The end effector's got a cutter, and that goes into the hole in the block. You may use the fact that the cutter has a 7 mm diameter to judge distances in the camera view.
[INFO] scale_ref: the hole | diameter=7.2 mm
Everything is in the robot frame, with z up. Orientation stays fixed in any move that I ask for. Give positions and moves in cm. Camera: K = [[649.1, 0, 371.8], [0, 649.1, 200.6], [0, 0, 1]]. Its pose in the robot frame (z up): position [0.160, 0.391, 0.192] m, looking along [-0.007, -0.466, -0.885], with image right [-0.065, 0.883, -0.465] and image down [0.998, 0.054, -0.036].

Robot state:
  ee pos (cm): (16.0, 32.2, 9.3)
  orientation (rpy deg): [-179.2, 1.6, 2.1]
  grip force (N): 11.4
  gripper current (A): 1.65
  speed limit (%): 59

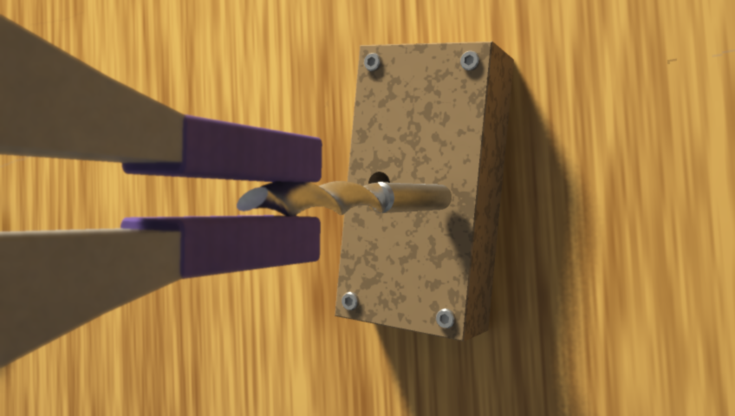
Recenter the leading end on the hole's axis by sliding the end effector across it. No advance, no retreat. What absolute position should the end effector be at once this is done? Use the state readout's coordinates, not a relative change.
(15.7, 30.1, 9.3)
